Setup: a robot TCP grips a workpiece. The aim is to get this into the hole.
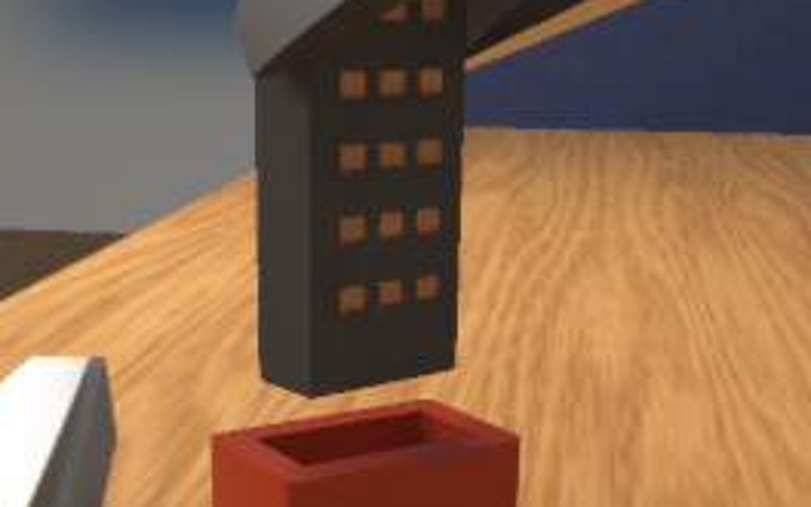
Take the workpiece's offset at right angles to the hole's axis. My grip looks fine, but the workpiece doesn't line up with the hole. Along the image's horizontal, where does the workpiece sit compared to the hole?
To the left of it.

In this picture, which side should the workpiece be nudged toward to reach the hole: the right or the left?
It should be nudged toward the right.

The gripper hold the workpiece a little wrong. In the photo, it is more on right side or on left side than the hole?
Left side
